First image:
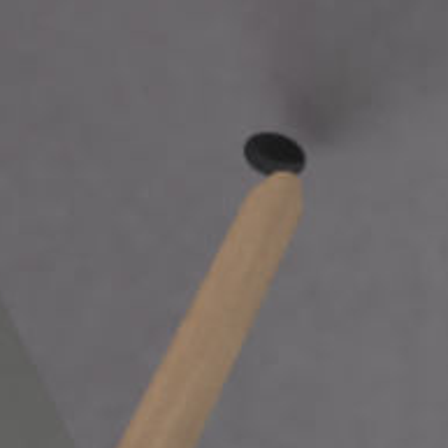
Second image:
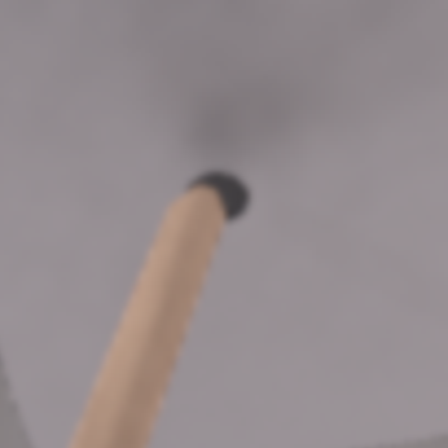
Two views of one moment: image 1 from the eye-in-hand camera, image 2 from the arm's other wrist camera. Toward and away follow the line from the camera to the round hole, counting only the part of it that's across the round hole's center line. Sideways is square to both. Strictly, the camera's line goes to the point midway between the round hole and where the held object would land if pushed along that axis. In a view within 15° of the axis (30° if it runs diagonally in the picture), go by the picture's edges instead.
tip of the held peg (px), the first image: (285,183)
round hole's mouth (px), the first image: (274,155)
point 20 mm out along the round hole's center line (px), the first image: (178,342)
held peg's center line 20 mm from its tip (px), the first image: (189,379)
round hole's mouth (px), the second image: (218,197)
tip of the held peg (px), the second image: (202,200)
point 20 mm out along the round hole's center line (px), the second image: (161,356)
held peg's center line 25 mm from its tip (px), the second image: (121,414)
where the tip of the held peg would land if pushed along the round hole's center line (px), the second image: (211,176)
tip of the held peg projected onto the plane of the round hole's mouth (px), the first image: (300,154)

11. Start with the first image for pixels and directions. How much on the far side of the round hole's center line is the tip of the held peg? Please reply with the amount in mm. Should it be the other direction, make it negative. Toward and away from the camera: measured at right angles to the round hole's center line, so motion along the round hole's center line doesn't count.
-1.2

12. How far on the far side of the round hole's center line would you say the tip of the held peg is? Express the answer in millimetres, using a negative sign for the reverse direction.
-1.2

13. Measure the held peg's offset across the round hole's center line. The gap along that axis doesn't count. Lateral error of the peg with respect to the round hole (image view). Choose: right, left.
Right

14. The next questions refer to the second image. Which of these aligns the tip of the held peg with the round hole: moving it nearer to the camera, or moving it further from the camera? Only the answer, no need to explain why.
further

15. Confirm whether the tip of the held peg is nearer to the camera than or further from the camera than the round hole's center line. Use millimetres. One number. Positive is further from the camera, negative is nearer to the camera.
-1.8
